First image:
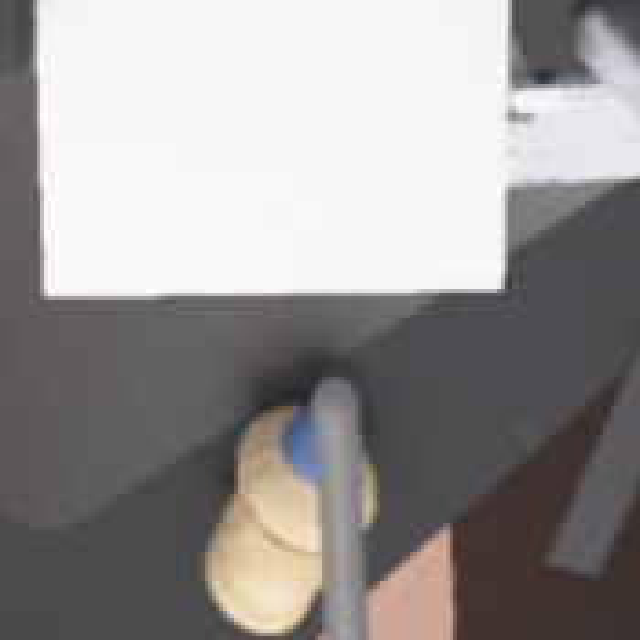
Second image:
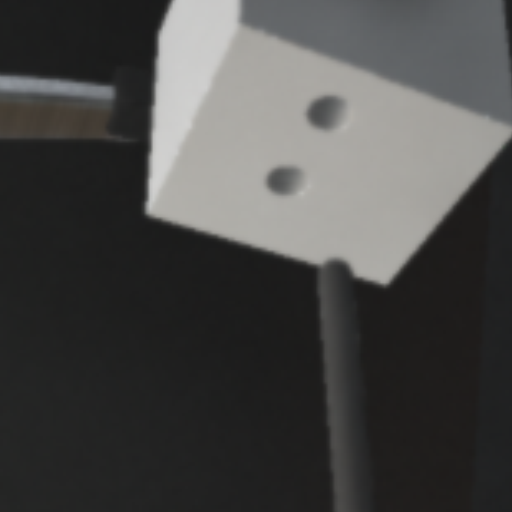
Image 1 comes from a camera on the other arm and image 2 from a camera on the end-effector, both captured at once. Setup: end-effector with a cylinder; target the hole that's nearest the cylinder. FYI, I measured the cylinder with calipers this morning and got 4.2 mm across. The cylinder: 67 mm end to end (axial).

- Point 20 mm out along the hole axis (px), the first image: (374, 403)
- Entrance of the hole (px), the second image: (329, 114)
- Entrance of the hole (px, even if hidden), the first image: (375, 193)
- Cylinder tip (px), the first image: (334, 383)

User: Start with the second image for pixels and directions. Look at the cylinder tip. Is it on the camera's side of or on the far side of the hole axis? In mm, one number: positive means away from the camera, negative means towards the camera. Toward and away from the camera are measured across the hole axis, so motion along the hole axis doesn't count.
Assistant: 3.9

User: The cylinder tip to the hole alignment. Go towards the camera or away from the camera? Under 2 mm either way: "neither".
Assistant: Towards
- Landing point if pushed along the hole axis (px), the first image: (334, 183)
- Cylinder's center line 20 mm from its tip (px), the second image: (346, 405)
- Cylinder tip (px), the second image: (334, 262)
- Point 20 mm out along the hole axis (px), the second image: (332, 245)
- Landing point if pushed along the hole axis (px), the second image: (332, 138)

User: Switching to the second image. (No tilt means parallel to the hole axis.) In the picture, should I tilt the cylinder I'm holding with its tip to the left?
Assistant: No

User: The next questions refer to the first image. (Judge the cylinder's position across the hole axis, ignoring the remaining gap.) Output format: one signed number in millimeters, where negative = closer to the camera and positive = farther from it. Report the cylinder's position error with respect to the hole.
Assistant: 1.6

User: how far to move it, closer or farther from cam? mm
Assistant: closer, 1.6 mm
